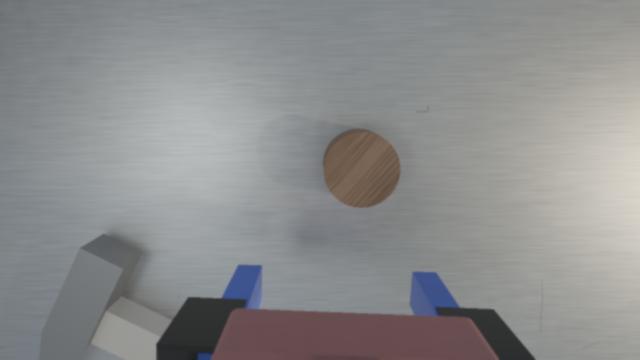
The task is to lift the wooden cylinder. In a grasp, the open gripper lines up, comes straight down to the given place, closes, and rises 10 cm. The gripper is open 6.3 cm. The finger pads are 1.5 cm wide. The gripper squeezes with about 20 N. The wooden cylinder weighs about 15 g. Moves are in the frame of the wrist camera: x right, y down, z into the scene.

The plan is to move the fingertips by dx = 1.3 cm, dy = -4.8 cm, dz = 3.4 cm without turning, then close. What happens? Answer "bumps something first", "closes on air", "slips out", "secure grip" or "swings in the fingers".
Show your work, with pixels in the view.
Open fingertips: (296, 169) and (421, 174)
Their height above the table: 1.1 cm
Way in: clear.
The fingers overlap it by 1.4 cm from their tips.
Width at the pads: 3.6 cm
Once gripped, the pads press on it head-on.
Weight: about 15 g
Center of mass: (359, 166), 0.3 cm horizontally from the middle of where it's gripped
The pads can hold that.
Answer: secure grip

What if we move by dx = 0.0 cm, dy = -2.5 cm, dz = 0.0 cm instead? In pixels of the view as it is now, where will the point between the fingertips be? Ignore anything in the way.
(336, 225)

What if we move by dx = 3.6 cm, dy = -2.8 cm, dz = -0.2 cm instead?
(422, 218)

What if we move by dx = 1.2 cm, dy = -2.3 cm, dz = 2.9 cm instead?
(357, 223)

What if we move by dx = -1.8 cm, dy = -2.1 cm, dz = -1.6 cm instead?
(290, 239)

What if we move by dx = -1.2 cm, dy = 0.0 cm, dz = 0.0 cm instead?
(308, 284)

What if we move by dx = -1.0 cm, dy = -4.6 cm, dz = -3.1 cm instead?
(312, 174)
